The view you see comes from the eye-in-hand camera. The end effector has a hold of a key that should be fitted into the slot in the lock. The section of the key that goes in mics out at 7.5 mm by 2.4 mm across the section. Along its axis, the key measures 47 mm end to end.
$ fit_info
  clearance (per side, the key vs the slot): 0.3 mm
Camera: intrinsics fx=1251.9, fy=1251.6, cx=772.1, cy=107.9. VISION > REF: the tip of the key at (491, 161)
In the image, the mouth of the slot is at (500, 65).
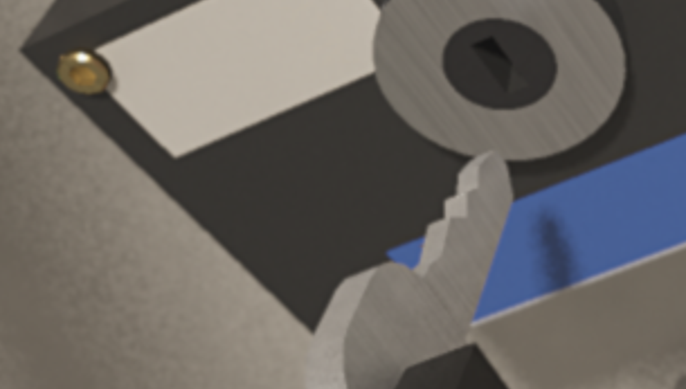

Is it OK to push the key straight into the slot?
Not yet. Tilt the key's back end 6° right and 8° away from the camera, pivoting on its leading end. Shift the key 0.10 cm left and 0.21 cm towards the camera. Then guide it straight in.
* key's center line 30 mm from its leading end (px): (425, 334)
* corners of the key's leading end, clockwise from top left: (476, 156), (495, 149), (506, 165), (487, 172)
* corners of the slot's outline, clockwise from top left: (470, 44), (492, 35), (528, 85), (507, 94)
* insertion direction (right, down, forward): [-0.06, -0.61, 0.79]
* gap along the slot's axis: 1.49 cm
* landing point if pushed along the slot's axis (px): (505, 80)
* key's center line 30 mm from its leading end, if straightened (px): (453, 372)
